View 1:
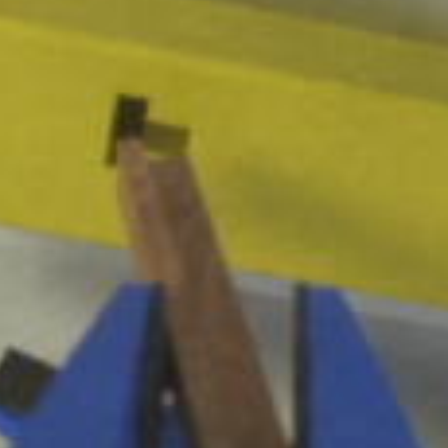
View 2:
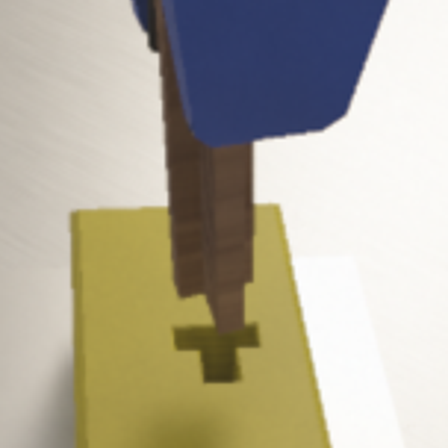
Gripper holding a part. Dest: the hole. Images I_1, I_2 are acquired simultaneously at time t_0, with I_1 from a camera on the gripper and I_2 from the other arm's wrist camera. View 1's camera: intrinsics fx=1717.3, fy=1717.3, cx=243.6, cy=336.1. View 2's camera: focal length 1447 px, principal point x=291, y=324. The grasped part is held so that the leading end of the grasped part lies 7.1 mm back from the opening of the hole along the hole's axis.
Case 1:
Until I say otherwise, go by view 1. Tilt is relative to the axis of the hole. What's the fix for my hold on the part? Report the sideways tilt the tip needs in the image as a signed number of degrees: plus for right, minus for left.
14°
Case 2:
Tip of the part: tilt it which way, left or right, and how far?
14° to the right
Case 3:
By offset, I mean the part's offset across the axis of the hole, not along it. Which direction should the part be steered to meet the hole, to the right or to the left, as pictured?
It should be steered to the left.
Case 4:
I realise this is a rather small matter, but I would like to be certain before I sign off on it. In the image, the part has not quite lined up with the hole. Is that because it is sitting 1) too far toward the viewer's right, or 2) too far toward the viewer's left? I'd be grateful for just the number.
1
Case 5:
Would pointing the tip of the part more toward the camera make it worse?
Yes
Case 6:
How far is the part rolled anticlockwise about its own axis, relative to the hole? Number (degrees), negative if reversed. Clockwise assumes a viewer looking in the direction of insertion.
+11
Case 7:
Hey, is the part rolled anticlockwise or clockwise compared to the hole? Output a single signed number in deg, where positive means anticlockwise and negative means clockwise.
+11
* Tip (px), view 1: x=152, y=168
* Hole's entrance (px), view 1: x=150, y=138
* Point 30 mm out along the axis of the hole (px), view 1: x=127, y=276
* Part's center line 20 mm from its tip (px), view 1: x=187, y=279
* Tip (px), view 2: x=220, y=301
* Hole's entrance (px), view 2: x=218, y=352
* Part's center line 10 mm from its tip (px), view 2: x=219, y=233
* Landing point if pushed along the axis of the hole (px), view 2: x=219, y=357
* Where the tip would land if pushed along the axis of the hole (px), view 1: x=157, y=139
